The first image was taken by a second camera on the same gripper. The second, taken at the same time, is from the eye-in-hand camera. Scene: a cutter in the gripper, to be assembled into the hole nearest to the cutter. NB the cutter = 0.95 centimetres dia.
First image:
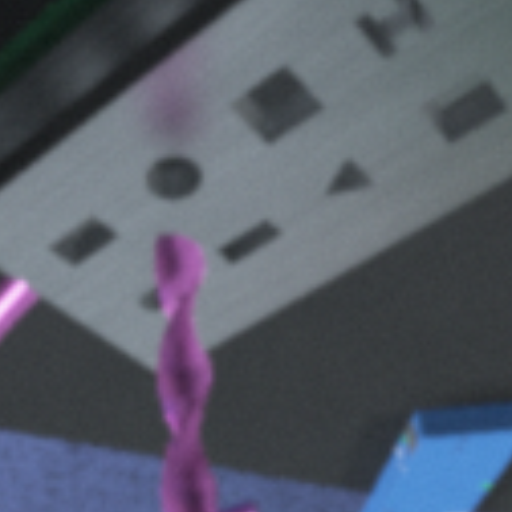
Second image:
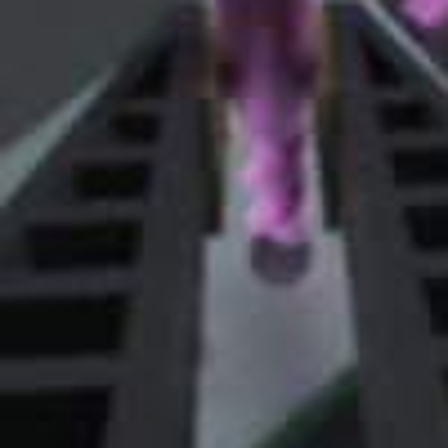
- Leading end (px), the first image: (178, 243)
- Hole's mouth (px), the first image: (173, 178)
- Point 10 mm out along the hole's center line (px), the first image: (176, 219)
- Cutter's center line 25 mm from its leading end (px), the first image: (183, 358)
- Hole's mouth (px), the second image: (280, 253)
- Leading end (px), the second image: (276, 225)
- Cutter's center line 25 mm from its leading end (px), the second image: (274, 182)
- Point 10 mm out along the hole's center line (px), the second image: (279, 242)
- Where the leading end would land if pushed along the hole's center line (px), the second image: (278, 241)
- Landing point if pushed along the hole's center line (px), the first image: (175, 186)

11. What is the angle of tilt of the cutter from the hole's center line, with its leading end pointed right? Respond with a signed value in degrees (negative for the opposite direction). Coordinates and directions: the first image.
1

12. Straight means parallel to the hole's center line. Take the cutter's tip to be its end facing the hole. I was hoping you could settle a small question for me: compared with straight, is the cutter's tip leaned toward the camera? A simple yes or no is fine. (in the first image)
Yes

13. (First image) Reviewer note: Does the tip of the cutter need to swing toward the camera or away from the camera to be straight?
The tip needs to swing 3° away from the camera.

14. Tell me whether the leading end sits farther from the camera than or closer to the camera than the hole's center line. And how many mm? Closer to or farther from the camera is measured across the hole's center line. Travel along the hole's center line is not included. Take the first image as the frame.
2.0 mm farther

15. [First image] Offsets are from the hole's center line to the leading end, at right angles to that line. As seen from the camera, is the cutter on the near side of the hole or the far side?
far

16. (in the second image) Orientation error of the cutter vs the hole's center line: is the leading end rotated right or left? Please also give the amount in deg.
1° left

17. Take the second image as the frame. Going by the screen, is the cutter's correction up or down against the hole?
The correction is down on the screen.

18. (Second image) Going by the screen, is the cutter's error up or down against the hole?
The error is up on the screen.
